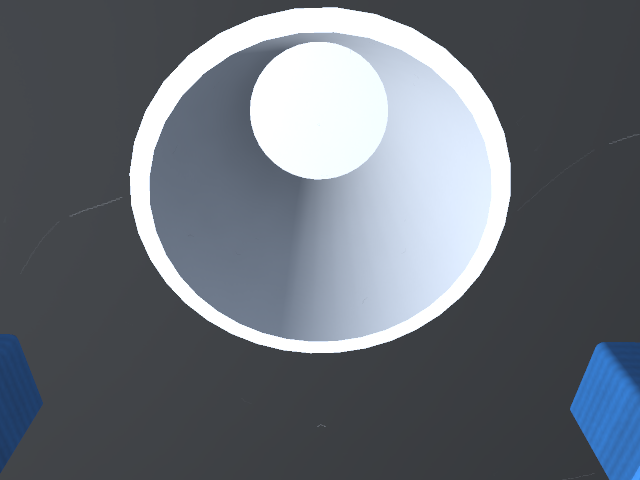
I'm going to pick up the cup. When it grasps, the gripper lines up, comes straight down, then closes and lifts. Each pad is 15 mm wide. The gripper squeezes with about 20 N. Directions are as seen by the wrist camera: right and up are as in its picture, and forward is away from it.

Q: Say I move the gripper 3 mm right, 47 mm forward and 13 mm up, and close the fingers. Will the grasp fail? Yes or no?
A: Yes
